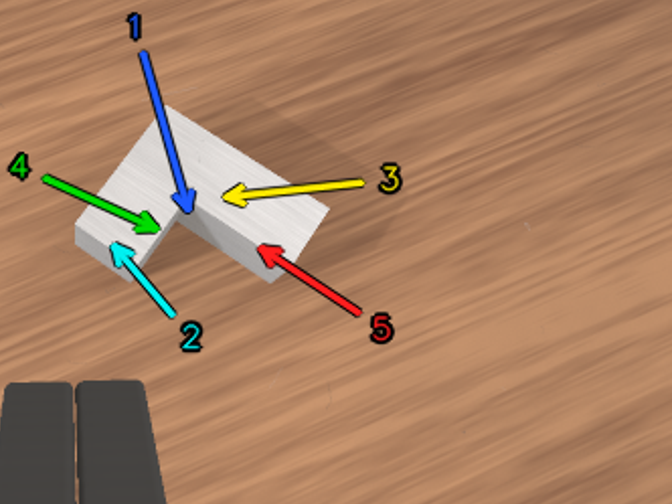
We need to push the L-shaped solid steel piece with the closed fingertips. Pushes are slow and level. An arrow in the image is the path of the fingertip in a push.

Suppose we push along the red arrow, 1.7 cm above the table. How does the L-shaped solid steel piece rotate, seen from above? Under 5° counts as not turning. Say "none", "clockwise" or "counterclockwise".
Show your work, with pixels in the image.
The push goes from (358, 312) to (262, 248).
In the image, it goes mostly left.
The center of mass is at (190, 203). Projected to the push's height, it's at (192, 199).
The push's line passes through the center of mass.
Pushing left, through the center of mass, slides it with almost no turn.
Answer: none
